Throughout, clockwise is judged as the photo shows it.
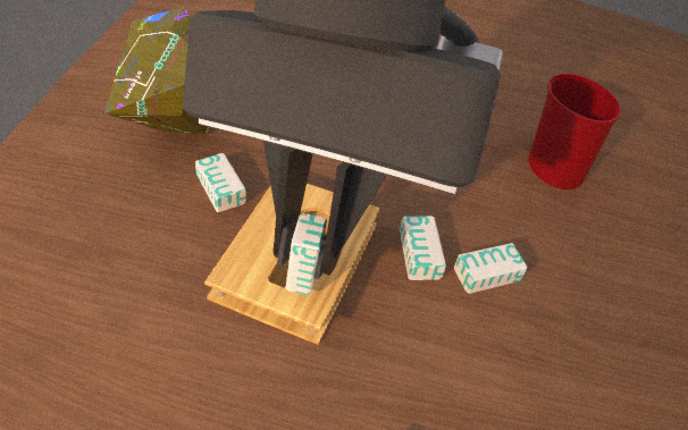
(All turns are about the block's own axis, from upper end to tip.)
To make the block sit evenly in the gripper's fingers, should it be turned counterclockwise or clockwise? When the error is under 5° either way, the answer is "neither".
Clockwise
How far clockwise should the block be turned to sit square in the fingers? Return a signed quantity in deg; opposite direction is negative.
+11.1
